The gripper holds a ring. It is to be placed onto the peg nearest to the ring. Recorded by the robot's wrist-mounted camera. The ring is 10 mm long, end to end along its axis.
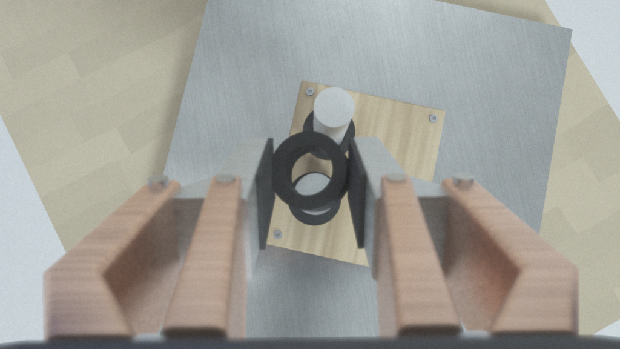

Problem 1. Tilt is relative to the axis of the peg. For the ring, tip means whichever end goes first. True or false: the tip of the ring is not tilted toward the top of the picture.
True

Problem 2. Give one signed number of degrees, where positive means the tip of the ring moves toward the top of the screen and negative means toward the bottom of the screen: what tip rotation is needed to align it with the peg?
4

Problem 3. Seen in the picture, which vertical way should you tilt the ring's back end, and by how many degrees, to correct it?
Down, 4°

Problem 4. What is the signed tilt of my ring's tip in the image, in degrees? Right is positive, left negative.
13°

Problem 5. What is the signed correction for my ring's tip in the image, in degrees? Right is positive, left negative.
-13°

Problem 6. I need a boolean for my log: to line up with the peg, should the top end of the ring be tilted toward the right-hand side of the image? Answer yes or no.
yes

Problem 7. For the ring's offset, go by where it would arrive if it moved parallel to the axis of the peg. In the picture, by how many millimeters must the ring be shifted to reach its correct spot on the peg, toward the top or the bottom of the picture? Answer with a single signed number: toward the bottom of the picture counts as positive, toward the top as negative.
+5.9 mm

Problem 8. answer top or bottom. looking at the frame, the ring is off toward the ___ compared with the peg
top
